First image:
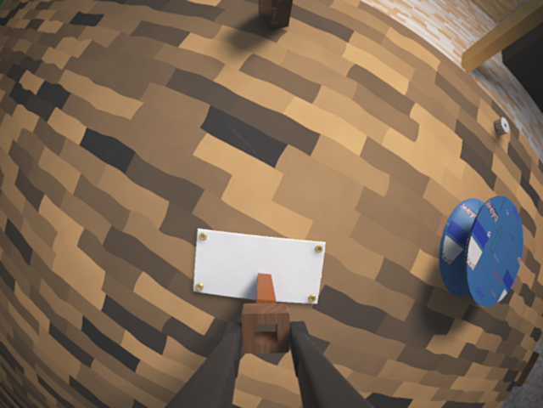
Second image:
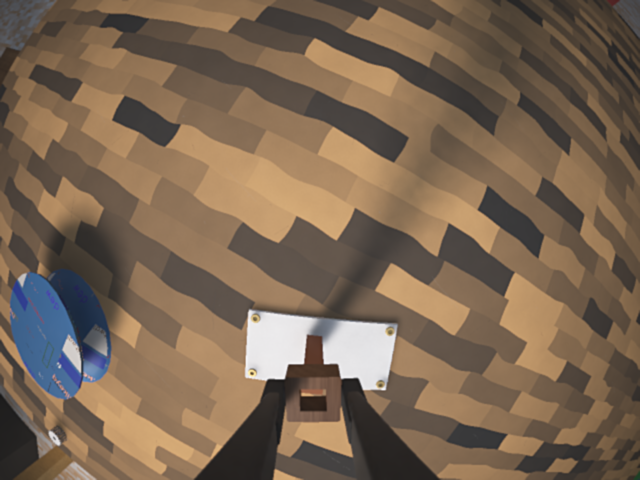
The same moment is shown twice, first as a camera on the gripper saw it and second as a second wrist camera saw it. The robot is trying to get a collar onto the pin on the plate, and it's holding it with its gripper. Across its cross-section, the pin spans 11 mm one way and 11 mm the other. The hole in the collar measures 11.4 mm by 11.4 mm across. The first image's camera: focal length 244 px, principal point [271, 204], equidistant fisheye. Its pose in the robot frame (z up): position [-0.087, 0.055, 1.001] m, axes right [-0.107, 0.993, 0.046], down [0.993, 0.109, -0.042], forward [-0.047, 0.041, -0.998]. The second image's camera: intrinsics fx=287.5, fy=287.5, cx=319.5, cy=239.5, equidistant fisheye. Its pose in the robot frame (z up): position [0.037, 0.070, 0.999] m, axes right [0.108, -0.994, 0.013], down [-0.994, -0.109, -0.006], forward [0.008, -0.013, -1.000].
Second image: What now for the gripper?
Twist the collar 7° clockwise, as seen from its rear end. Move the collar 5 mm away from the camera. Then push it straight on.
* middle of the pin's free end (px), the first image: [265, 308]
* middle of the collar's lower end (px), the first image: [265, 322]
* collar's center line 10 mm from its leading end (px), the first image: [265, 330]
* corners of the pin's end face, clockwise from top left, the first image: [257, 299], [276, 300], [274, 317], [255, 316]
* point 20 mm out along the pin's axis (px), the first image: [266, 323]
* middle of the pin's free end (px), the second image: [312, 384]
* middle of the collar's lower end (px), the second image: [313, 385]
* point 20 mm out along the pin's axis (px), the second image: [312, 405]
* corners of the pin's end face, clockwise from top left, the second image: [302, 374], [324, 376], [322, 394], [300, 392]
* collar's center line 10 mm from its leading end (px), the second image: [313, 396]
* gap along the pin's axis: 9 mm
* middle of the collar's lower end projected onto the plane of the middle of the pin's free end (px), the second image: [313, 376]
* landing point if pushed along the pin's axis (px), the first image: [264, 315]
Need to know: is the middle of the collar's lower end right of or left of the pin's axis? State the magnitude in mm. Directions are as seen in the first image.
left, 1 mm
